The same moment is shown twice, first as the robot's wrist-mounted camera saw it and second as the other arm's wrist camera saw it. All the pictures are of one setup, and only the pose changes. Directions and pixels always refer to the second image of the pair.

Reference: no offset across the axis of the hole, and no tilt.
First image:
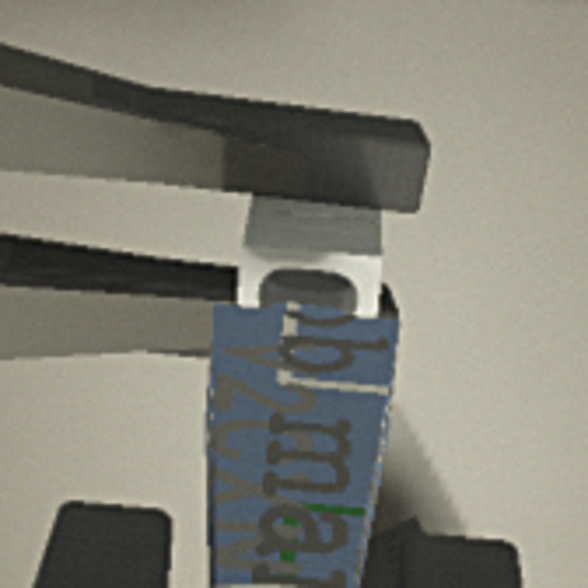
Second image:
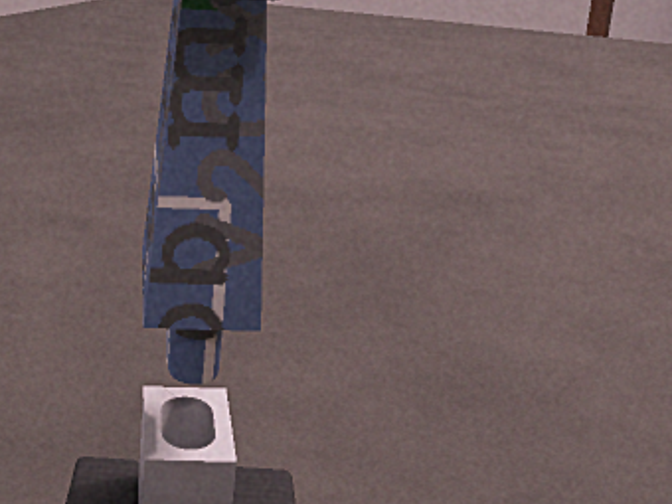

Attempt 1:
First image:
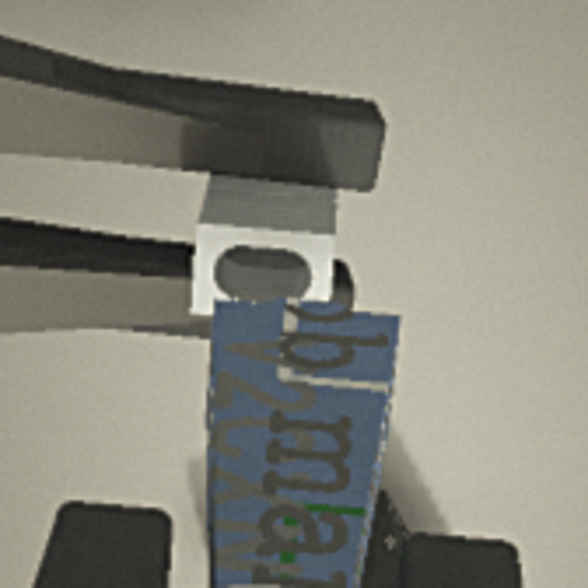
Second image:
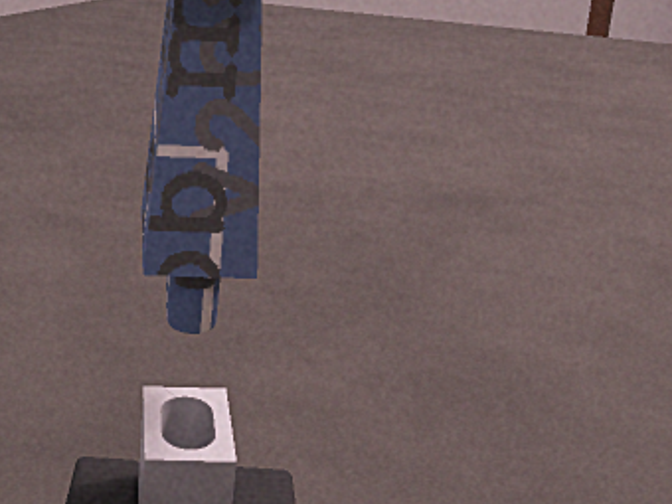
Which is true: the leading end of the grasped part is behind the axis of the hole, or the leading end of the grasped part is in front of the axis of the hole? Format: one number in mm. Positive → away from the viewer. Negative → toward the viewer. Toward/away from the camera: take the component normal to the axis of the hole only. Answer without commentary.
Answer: 4.5
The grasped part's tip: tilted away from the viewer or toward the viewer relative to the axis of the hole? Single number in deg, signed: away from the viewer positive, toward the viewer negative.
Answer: 0
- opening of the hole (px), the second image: x=187, y=422
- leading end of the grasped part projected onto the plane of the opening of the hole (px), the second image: x=184, y=397
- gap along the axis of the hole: 10.8 mm

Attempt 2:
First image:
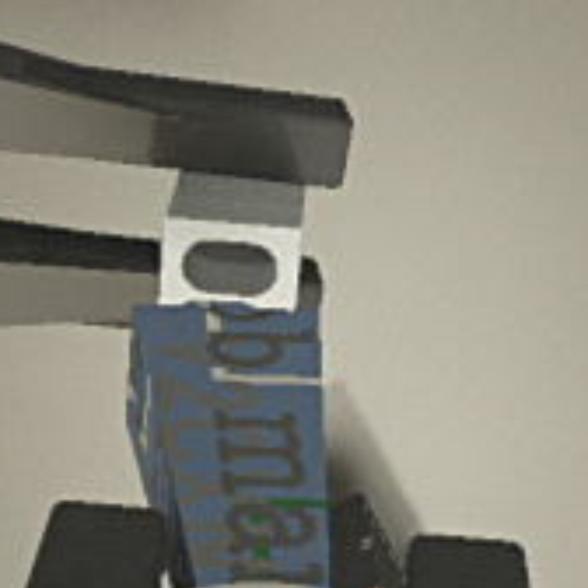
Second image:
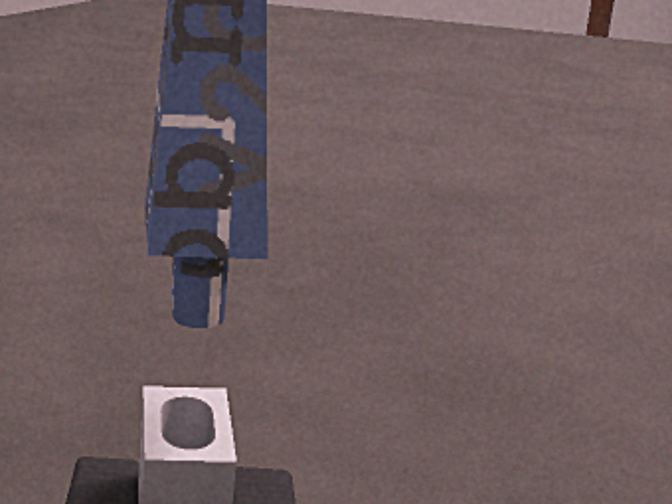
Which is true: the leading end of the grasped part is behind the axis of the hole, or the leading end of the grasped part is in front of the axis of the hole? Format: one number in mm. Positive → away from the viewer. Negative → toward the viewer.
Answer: -0.2
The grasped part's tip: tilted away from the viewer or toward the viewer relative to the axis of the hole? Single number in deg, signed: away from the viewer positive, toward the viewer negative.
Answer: -8
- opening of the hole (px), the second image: x=187, y=422
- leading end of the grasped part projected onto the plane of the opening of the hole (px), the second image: x=188, y=423
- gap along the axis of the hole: 13.6 mm
